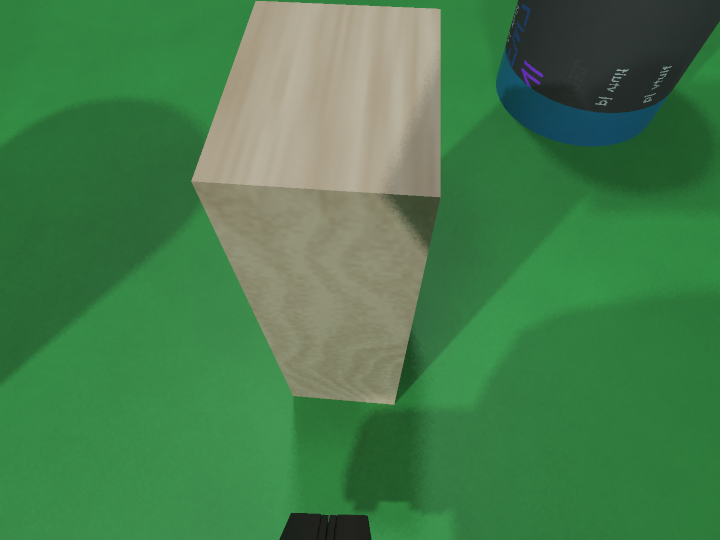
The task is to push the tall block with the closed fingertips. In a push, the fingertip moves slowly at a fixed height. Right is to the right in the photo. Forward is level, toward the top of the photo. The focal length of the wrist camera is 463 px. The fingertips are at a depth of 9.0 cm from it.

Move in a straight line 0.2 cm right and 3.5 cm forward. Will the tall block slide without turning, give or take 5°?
Yes

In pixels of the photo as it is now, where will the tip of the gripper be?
(343, 364)
